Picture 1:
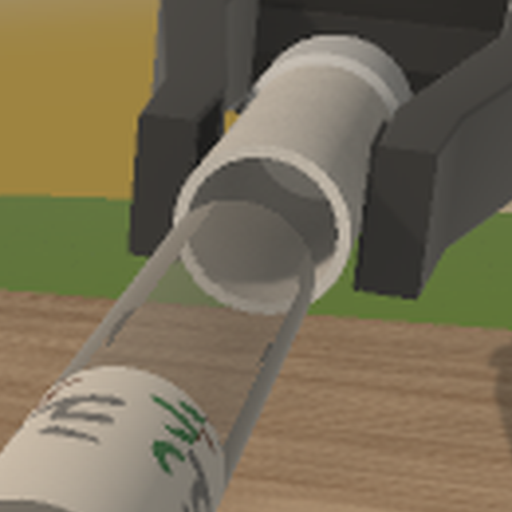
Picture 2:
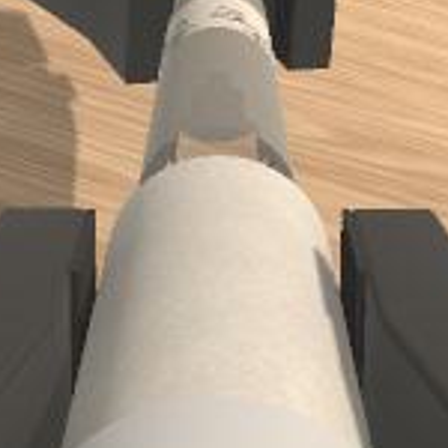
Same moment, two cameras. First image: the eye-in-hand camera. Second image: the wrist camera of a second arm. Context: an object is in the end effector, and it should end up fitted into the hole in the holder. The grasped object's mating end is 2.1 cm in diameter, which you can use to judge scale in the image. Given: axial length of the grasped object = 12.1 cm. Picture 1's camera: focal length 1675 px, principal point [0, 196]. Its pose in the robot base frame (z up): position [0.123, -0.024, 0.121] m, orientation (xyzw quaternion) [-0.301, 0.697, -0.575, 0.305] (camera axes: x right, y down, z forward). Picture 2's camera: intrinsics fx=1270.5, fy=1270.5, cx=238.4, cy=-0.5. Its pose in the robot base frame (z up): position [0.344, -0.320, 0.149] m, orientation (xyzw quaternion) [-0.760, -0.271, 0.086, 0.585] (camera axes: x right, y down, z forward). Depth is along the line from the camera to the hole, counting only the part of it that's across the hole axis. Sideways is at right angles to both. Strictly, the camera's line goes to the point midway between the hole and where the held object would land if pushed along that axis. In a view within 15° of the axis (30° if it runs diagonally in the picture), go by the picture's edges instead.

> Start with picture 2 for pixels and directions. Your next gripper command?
It's lined up and straight, so guide it straight in.
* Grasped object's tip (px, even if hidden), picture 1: [237, 272]
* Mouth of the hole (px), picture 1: [261, 230]
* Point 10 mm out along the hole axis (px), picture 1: [247, 252]
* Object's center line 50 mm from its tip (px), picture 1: [148, 421]
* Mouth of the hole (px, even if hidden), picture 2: [218, 261]
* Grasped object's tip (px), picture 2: [217, 206]
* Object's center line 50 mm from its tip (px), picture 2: [217, 101]
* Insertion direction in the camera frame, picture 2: [0.01, 0.20, -0.98]
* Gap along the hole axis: 18 mm
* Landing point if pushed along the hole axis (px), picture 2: [216, 263]
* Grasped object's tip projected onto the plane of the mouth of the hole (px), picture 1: [262, 231]
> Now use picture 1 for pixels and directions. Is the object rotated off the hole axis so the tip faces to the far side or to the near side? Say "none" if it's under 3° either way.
none
